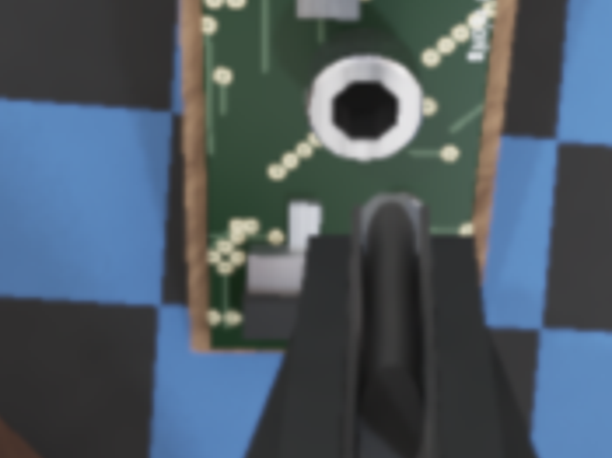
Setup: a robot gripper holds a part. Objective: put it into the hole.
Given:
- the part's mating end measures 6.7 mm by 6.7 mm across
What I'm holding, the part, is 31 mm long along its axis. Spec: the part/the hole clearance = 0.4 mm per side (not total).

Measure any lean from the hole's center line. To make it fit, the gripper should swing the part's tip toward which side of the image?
Left
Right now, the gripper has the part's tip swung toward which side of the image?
Right
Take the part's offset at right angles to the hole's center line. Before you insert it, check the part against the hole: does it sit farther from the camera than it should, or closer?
Farther
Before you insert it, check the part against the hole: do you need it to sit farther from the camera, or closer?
Closer
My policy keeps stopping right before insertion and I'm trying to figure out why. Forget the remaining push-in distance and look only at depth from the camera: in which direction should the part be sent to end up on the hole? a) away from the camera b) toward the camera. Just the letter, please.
b
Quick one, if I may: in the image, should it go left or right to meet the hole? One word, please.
left
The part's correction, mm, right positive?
-2.0 mm
